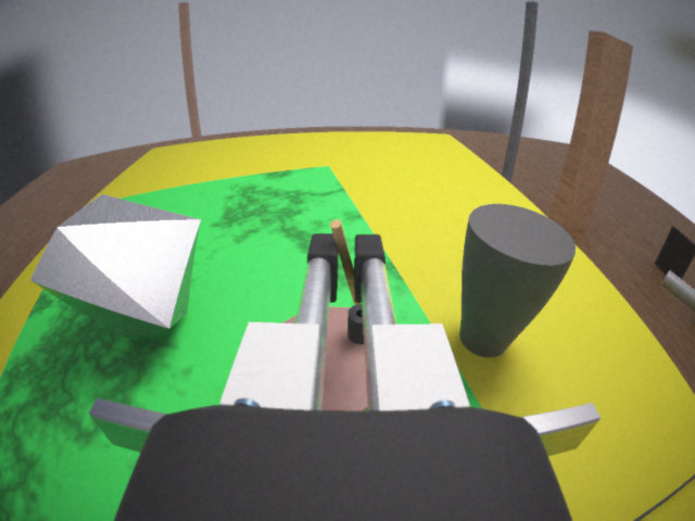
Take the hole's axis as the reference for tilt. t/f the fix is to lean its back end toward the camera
false
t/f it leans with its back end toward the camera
true
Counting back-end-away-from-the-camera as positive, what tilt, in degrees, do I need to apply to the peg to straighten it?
14.3 degrees
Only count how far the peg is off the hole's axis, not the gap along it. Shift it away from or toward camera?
Toward
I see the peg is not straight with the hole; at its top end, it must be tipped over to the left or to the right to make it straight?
It must be tipped to the right.
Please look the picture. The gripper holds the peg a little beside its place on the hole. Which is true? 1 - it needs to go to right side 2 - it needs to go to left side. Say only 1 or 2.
1
